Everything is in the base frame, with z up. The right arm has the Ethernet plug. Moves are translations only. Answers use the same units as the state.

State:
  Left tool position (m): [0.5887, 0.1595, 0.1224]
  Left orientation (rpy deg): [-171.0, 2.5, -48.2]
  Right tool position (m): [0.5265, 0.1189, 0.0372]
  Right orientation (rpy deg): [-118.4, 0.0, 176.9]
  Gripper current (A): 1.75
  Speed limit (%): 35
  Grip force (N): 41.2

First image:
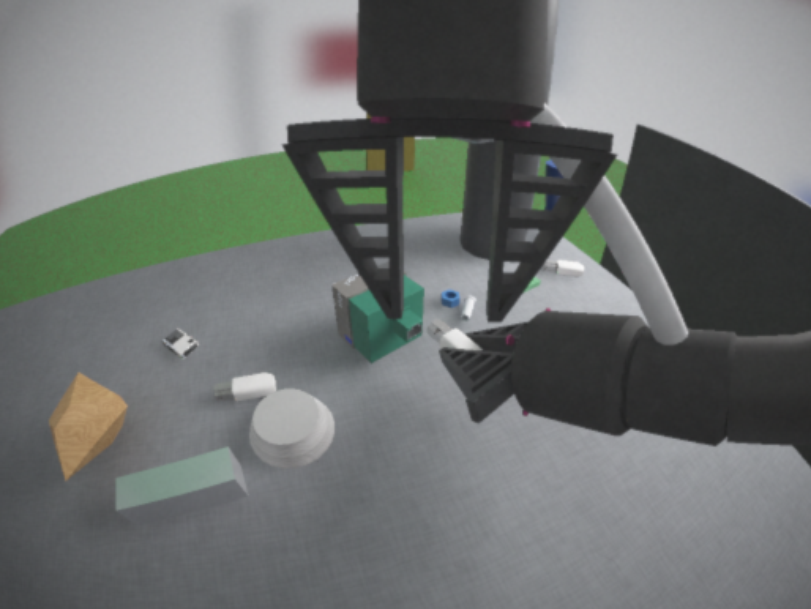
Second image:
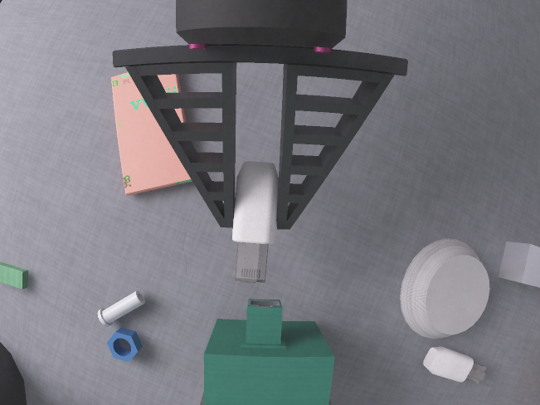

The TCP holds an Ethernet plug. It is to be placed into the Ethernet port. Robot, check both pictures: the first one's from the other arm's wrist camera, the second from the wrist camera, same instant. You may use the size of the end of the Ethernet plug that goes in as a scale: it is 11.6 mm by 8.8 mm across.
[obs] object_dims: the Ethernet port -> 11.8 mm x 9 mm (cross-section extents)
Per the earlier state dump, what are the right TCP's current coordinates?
[0.5265, 0.1189, 0.0372]
